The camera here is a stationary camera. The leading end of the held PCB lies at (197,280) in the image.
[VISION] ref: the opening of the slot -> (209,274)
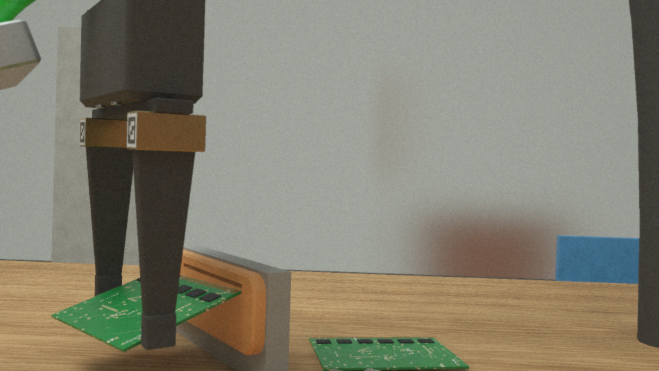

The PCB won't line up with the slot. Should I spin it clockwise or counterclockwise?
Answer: Spin it 2° counterclockwise.
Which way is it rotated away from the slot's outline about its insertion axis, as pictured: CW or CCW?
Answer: CW
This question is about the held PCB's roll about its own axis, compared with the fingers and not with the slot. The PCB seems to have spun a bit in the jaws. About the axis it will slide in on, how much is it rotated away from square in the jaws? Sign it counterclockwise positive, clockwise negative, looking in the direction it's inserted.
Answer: -2°
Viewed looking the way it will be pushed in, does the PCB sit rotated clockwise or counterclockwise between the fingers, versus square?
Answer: clockwise
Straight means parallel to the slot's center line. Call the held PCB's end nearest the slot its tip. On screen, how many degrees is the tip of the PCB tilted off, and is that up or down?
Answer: 19°, up
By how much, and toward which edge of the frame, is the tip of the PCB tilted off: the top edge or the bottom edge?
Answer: 19° toward the top edge
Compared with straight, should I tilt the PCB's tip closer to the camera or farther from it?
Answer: Closer to the camera.
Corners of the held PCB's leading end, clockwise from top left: (160,269), (238,290), (239,292), (161,272)
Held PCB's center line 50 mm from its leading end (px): (118,316)
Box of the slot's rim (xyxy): [184, 263, 240, 288]
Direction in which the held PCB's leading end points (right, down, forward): [0.70, -0.28, 0.66]
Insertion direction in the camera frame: [0.84, 0.02, 0.55]
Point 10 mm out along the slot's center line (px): (193,275)
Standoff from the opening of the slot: 8.6 mm
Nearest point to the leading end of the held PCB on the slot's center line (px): (196,275)
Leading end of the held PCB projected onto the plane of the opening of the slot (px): (210,279)
